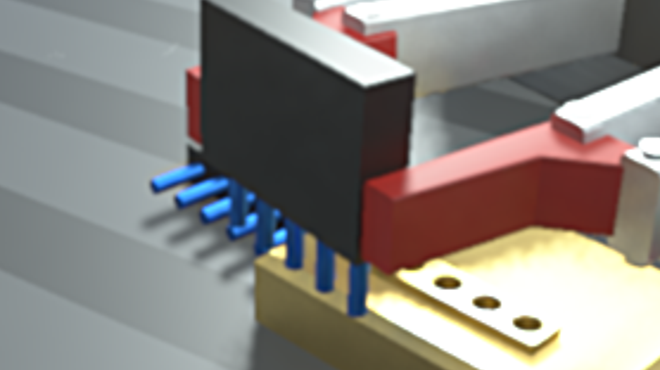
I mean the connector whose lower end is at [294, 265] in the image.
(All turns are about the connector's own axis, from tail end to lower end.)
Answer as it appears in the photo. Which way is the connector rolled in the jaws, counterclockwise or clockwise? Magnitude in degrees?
0 deg
